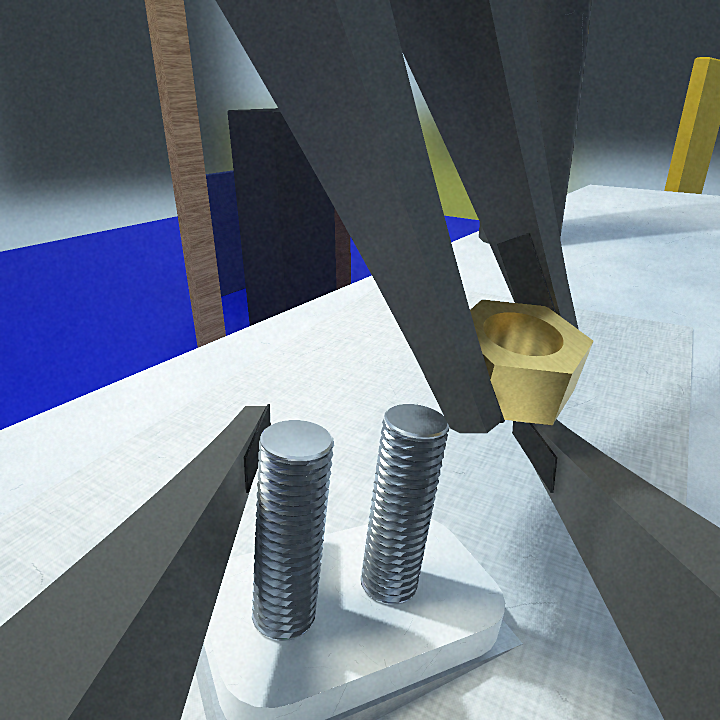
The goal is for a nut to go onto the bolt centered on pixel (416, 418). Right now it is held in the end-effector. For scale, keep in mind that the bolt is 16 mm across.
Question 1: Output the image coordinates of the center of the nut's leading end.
(507, 383)

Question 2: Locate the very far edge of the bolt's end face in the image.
(421, 405)

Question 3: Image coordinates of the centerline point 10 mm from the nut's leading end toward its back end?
(518, 347)

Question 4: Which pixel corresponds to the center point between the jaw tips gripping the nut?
(524, 393)

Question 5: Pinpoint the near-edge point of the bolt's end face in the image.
(411, 433)

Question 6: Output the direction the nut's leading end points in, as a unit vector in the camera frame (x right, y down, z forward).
[-0.08, 0.81, 0.59]

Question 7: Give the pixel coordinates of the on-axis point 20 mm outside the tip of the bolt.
(430, 339)

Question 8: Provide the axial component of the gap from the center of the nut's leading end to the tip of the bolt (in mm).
12 mm

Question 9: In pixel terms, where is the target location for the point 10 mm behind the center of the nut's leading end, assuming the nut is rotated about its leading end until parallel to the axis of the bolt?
(517, 342)

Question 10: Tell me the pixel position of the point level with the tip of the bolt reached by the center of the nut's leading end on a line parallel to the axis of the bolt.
(496, 431)

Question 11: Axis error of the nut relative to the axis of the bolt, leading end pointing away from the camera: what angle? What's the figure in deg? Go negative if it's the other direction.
13

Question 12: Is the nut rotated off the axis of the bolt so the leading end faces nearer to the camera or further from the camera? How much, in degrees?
Further, 13°
